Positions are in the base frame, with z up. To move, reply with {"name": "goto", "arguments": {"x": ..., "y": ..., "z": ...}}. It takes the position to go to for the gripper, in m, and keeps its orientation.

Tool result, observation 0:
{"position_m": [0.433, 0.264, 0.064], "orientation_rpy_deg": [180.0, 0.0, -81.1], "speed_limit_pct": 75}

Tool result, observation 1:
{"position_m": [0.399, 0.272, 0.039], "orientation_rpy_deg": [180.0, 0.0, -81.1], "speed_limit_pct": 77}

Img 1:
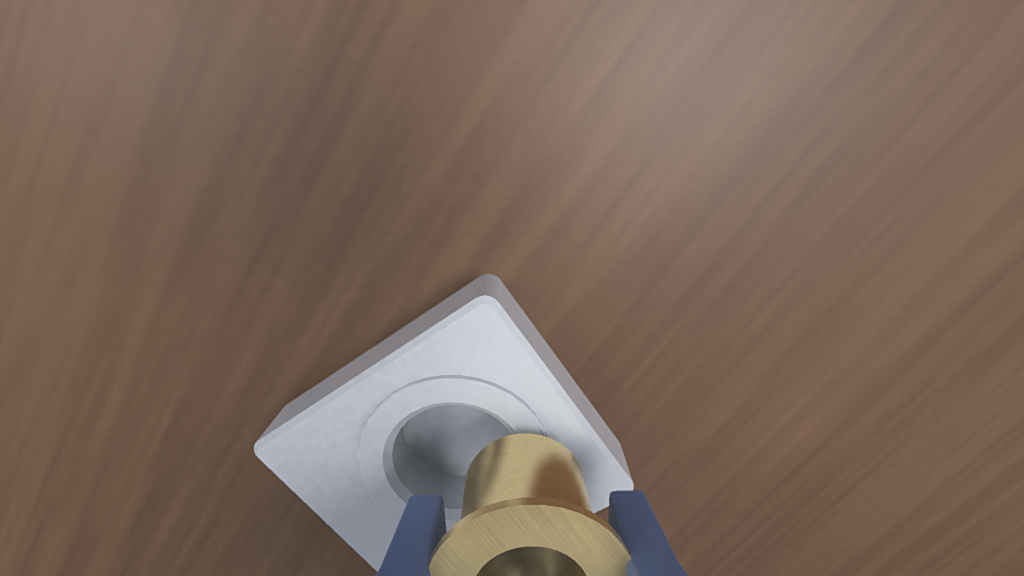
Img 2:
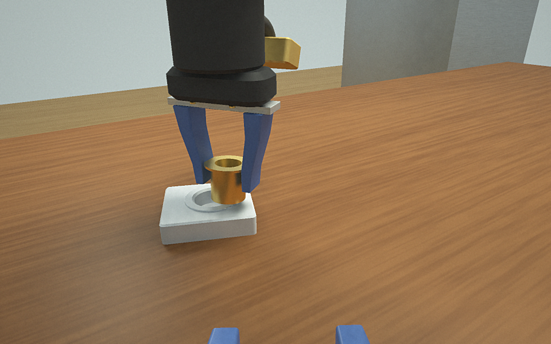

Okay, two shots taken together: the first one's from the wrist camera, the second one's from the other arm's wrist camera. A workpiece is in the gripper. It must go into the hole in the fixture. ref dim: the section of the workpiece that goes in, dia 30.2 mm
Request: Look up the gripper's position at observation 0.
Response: [0.433, 0.264, 0.064]

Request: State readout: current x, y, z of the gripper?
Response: [0.399, 0.272, 0.039]
